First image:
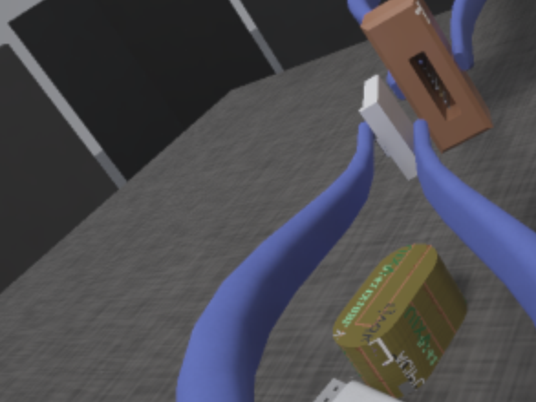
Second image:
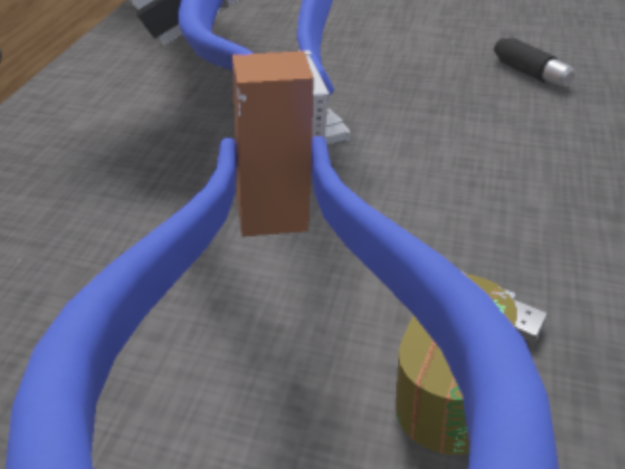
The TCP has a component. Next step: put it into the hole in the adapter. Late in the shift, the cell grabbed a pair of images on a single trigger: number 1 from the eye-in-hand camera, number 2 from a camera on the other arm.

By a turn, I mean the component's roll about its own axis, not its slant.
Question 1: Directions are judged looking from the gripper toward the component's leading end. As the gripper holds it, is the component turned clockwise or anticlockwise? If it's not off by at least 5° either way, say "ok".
anticlockwise

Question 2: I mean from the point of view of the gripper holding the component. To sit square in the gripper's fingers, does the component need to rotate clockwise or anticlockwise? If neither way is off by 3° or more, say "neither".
clockwise

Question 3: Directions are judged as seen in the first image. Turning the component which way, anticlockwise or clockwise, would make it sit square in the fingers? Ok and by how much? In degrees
clockwise, 30°

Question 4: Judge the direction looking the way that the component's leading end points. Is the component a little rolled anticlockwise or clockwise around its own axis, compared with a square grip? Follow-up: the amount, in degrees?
anticlockwise, 30°
